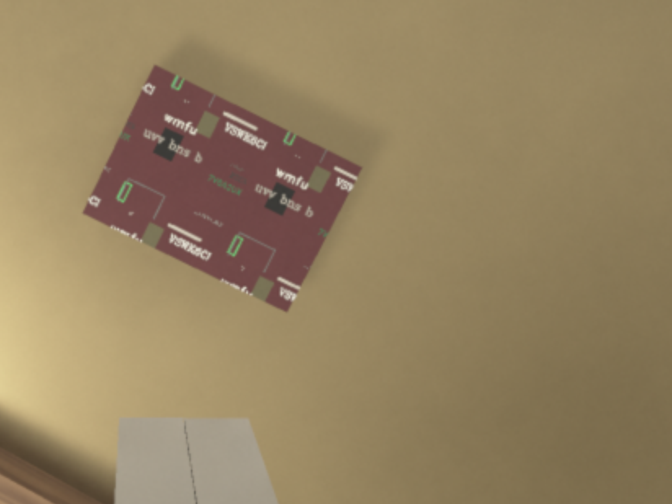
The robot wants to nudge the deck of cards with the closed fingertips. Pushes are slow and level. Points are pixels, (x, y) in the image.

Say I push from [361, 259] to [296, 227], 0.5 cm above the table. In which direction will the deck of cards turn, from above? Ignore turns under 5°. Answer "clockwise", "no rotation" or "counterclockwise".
no rotation
